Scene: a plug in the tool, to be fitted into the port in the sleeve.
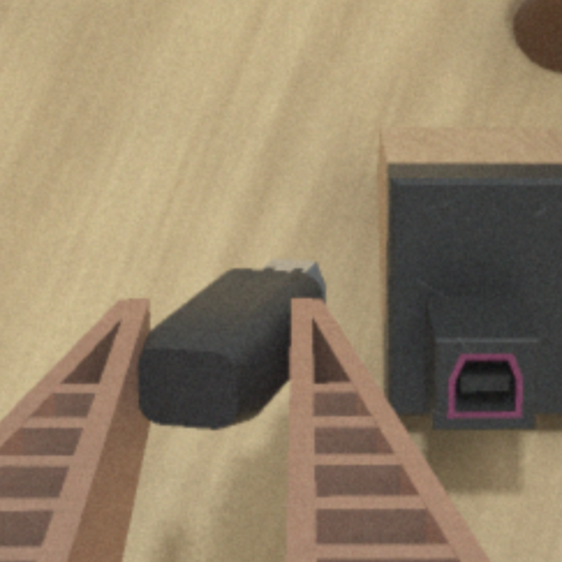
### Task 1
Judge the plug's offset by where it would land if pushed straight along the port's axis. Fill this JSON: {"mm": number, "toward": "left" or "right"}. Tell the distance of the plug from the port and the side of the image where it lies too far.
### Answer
{"mm": 22, "toward": "left"}
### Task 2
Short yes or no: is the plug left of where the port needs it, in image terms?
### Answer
Yes
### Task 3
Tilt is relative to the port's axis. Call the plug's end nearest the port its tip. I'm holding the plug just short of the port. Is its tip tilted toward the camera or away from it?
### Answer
Away from the camera.
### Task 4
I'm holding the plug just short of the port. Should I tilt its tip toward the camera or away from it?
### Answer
Toward the camera.
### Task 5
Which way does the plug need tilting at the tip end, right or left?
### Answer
Left
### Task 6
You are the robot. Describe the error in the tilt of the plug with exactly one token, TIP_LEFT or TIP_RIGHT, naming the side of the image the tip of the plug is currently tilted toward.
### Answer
TIP_RIGHT
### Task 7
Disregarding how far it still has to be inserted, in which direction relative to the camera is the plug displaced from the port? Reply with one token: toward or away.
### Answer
toward
